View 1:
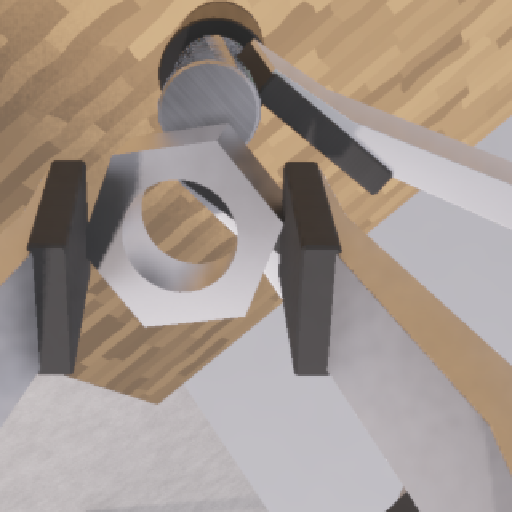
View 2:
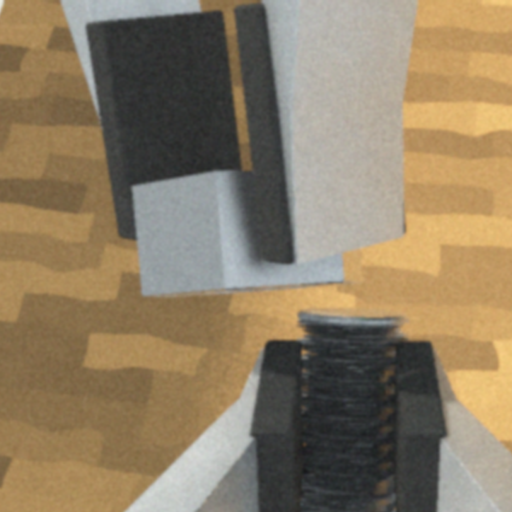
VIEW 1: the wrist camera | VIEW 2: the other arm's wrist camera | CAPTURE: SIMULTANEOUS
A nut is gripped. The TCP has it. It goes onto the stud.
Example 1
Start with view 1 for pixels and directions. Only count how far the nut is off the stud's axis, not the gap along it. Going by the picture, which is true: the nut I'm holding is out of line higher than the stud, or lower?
lower
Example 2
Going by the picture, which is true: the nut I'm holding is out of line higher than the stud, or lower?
lower
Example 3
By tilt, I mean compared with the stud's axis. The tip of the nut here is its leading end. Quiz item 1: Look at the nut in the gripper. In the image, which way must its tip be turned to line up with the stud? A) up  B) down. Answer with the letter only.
B
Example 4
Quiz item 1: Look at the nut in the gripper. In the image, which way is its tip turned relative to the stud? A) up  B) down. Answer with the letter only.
A
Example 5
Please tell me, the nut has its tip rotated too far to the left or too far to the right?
Too far to the right.
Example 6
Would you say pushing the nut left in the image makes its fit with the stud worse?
Yes
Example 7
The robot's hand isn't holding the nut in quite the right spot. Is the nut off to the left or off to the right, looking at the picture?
It's off to the left.
